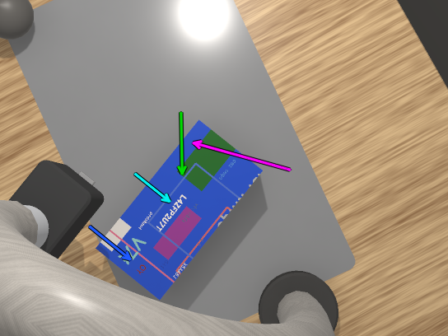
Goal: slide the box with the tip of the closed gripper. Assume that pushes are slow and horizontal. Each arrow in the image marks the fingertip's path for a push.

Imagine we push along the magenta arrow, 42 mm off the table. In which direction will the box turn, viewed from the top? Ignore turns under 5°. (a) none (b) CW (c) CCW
c
